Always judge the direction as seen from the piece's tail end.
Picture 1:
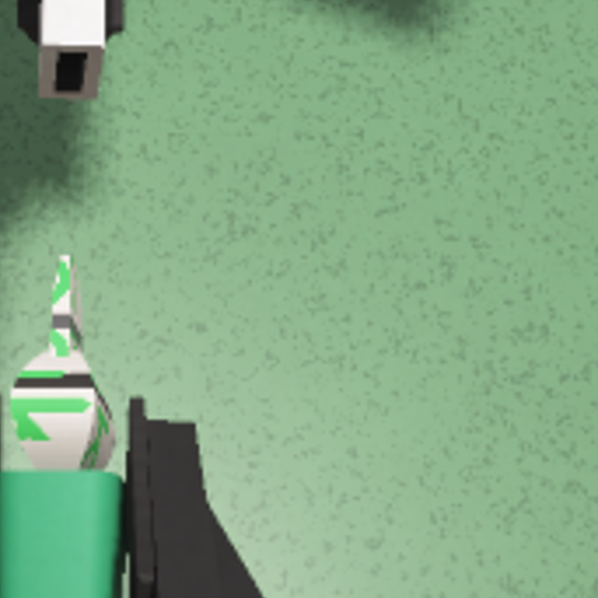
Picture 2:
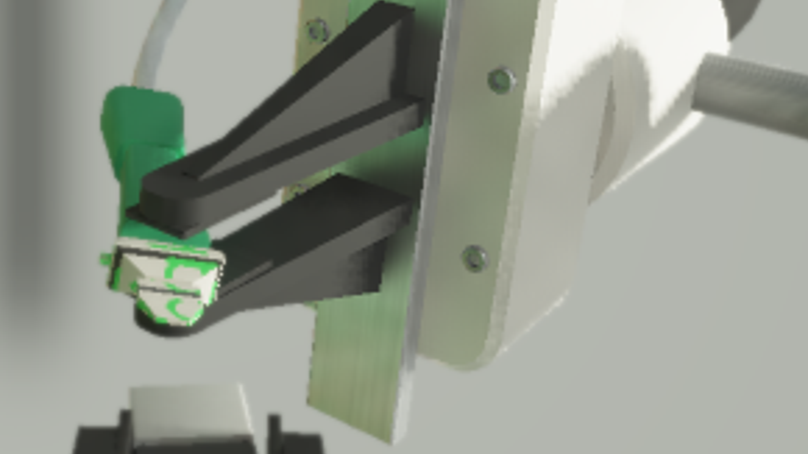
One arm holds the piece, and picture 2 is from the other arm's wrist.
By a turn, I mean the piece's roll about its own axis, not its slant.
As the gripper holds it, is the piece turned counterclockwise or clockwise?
counterclockwise
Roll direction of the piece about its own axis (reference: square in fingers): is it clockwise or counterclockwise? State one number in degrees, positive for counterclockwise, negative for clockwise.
8.1
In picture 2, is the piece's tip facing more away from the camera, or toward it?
toward
